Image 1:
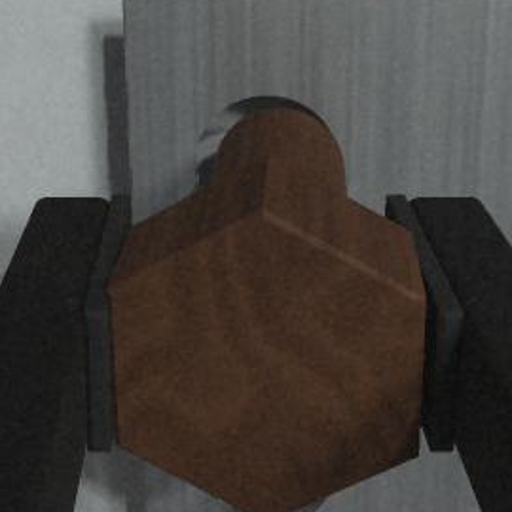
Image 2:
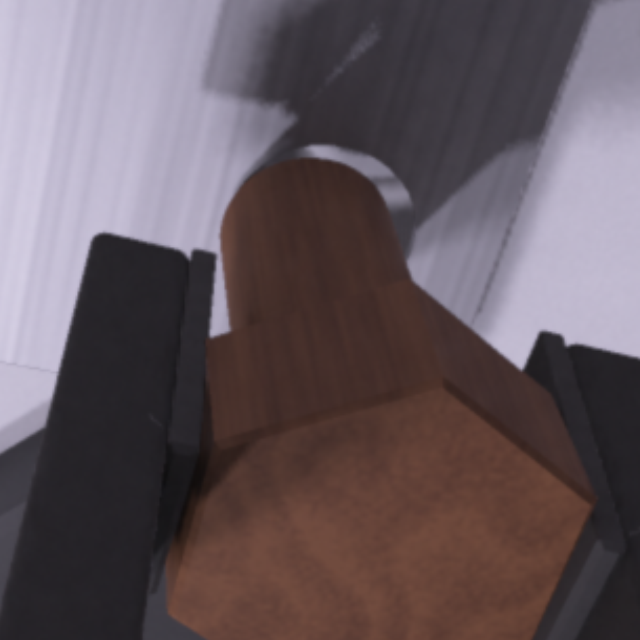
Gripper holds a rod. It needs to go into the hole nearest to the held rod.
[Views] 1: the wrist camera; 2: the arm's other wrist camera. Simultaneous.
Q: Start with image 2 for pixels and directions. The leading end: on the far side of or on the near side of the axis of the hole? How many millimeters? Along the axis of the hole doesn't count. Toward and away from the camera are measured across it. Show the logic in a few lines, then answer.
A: Image 2: leading end at [305, 235], hole at [319, 232]
Image 1: leading end at [279, 169], hole at [266, 164]
Let g be the gap along the axis, d the offset away from image 2's camera, and s the offset to the right in image 2
s ≈ -1.4 mm
In image 2 it looks 0.1 mm out along the axis: 0.48 g + 0.88 d + 0.01 s = 0.1
In image 1 it looks 0.7 mm out along the axis: 0.35 g - 0.88 d + 0.31 s = 0.7
Solving: g = 1.5 mm, d = -0.7 mm
So: 0.7 mm to the near side
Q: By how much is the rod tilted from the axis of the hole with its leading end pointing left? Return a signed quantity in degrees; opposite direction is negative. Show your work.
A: Leading end at [305, 235]
30 mm back along its center line: [345, 412]
If it were straight, that would be at [325, 413]
The difference has a component of 19.4 px right
At about 12.56 px/mm, that's 19.4 / 12.56 = 1.5 mm
Its back end leans asin(1.5 / 30) = 3° that way, so its leading end points left
So: 3
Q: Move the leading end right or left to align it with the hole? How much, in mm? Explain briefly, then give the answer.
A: Leading end at [305, 235], hole at [319, 232]
Gap along the axis ≈ 1.6 mm
Pushed straight in, it lands at [304, 227]
Its miss has a component of 14.7 px left
Scale that way ≈ 10.16 px/mm
Offset = 14.7 / 10.16 = 1.4 mm
So: 1.4 mm right
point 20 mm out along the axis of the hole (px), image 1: [268, 226]
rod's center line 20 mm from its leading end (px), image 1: [274, 235]
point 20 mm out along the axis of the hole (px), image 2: [334, 340]
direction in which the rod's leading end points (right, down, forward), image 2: [-0.02, -0.51, 0.86]
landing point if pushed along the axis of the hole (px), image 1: [279, 165]
